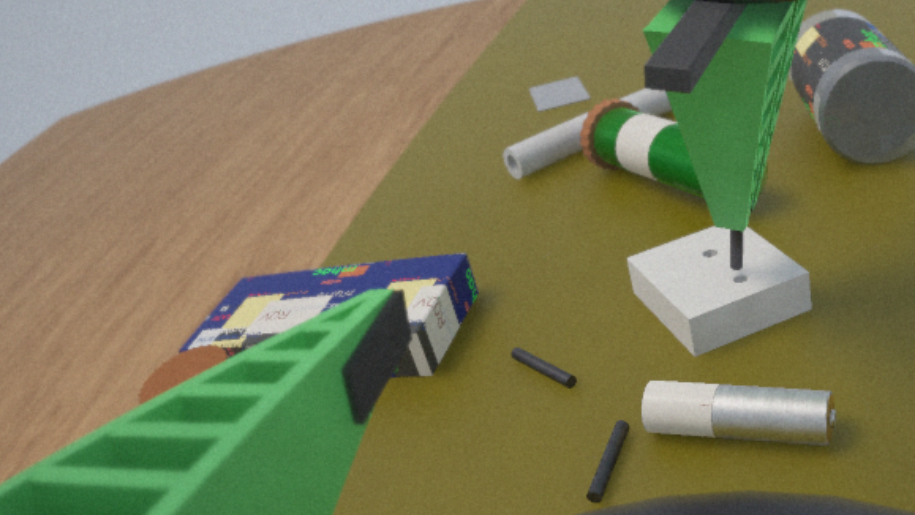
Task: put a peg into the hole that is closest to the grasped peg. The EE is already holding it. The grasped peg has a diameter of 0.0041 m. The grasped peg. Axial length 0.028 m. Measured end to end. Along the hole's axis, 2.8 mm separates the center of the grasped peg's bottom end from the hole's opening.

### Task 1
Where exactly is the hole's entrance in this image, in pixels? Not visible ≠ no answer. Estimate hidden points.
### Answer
(740, 278)
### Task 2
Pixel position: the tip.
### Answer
(736, 266)
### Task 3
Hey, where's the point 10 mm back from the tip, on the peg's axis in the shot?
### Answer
(736, 240)
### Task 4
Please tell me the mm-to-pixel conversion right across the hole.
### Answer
3.2
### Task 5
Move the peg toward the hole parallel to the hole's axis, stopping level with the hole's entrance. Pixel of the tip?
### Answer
(737, 273)
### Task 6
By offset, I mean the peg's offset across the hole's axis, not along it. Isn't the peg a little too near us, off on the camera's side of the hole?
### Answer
No
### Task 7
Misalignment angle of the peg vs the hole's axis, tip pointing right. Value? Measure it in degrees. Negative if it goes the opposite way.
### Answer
-6.8
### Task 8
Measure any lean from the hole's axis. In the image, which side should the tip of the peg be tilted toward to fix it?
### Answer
Right
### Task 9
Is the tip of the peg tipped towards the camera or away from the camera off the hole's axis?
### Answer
away
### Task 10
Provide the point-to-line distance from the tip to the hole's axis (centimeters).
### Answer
0.34
